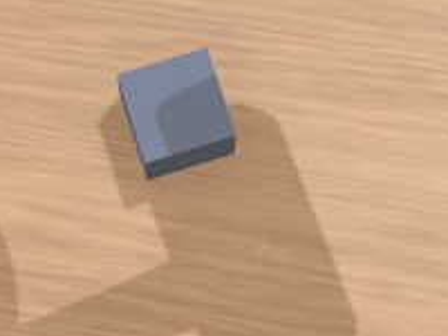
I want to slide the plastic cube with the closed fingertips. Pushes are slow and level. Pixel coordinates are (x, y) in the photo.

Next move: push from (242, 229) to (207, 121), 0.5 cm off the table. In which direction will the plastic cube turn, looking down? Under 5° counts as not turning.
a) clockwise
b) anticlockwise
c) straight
b
